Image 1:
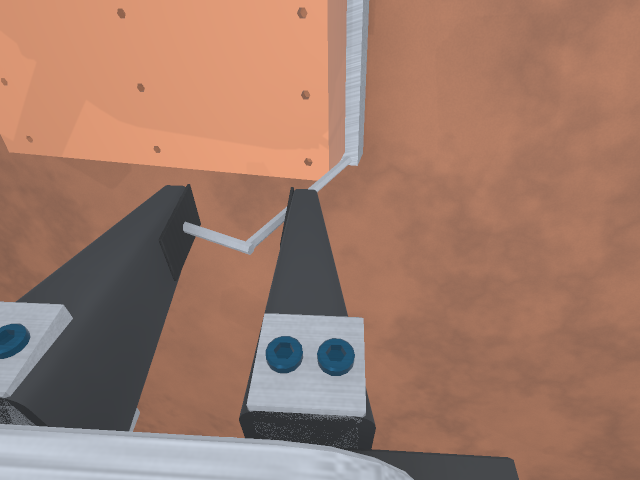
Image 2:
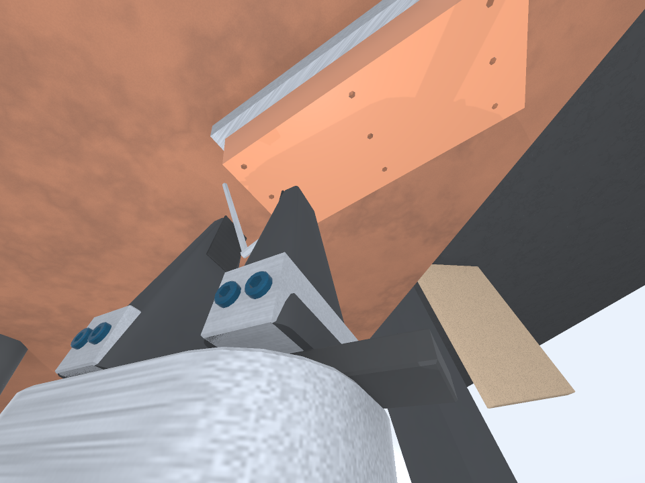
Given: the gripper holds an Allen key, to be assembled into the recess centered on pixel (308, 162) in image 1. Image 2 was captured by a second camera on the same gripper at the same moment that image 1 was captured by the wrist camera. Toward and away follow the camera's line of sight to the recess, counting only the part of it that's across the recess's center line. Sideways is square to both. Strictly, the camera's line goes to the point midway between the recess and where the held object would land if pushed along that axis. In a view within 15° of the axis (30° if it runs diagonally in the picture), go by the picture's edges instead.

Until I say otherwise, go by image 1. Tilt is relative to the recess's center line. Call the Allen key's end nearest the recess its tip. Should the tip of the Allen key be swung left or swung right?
It should be swung left.

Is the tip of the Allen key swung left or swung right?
It's swung right.

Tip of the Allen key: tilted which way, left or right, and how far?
12° to the right

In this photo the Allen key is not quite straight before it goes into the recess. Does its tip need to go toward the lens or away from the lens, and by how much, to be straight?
Away from the lens, 7°

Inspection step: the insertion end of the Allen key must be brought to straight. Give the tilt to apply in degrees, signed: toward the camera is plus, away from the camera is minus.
-7°

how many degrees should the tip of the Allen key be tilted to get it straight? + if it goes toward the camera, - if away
-7°

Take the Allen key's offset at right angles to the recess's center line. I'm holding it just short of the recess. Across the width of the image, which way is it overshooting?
To the right.

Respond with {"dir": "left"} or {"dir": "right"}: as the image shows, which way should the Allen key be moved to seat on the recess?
{"dir": "left"}

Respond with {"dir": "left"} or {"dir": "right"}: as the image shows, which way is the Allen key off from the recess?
{"dir": "right"}

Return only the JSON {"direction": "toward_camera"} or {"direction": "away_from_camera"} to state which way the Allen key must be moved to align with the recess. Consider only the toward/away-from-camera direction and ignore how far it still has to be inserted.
{"direction": "away_from_camera"}

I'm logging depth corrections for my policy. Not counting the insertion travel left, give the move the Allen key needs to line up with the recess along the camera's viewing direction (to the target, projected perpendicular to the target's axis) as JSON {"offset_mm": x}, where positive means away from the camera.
{"offset_mm": 11}
